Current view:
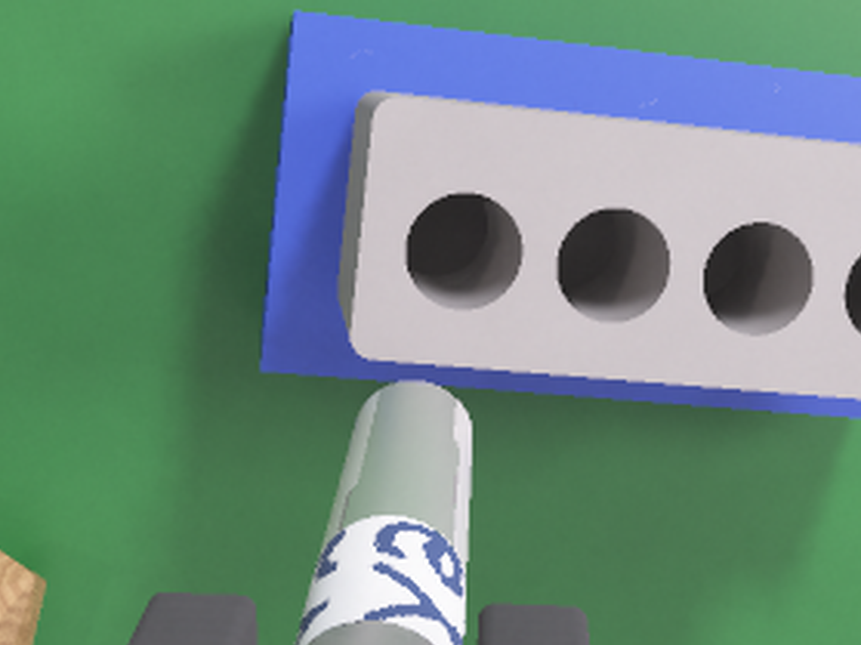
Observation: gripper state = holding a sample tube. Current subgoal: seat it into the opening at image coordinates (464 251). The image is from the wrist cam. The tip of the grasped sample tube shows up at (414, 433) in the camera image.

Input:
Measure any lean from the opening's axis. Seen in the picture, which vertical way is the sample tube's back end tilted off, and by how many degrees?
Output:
Down, 6.4°
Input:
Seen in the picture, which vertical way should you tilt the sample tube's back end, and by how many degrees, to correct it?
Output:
Up, 6.4°
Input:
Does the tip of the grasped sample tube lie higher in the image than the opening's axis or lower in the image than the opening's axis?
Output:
lower
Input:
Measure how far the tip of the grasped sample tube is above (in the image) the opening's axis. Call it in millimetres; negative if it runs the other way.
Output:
-16
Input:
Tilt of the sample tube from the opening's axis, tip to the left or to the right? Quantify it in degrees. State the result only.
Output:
right, 9.1 deg
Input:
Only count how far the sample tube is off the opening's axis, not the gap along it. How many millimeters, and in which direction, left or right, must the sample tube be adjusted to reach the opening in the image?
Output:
12 mm, right
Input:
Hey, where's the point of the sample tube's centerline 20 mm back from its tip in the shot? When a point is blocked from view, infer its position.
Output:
(403, 501)
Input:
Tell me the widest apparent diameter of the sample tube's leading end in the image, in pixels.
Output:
106 px
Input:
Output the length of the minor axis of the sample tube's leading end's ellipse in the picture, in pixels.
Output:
99 px
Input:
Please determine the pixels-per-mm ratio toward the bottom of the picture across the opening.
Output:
6.5
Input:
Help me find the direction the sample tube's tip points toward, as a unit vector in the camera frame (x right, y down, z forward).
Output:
[0.02, -0.24, 0.97]
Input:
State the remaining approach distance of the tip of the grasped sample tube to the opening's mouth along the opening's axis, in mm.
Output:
Unclear from nearly end-on: roughly 26 to 49 mm. A look from the side would help.
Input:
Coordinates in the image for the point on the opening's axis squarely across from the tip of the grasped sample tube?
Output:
(515, 302)
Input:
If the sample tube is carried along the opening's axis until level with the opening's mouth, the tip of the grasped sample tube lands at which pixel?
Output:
(383, 356)
